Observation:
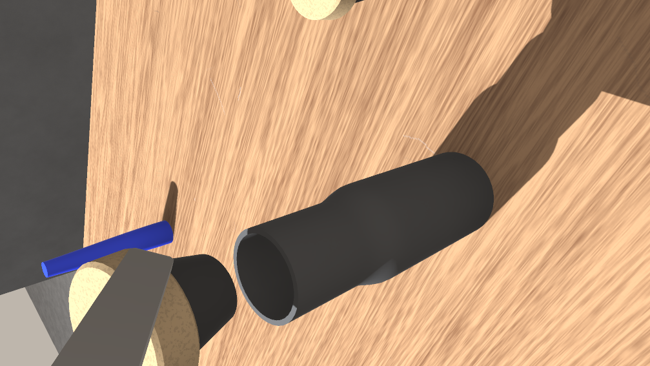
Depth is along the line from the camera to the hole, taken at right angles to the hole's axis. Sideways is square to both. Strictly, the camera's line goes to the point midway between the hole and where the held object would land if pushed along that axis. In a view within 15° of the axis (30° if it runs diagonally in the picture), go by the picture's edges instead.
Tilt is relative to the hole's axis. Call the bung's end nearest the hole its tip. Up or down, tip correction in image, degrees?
Down 3°
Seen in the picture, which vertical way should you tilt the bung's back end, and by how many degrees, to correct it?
Up, 3°
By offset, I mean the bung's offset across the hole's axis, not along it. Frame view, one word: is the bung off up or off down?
up
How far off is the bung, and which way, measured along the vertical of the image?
3 mm toward the top
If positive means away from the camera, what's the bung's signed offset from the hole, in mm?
+2 mm
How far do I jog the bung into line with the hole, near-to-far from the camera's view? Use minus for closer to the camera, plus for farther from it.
-2 mm
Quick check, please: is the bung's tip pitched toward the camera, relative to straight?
No
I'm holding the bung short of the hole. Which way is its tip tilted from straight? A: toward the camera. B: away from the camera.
B
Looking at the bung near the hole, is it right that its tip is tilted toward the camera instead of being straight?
No
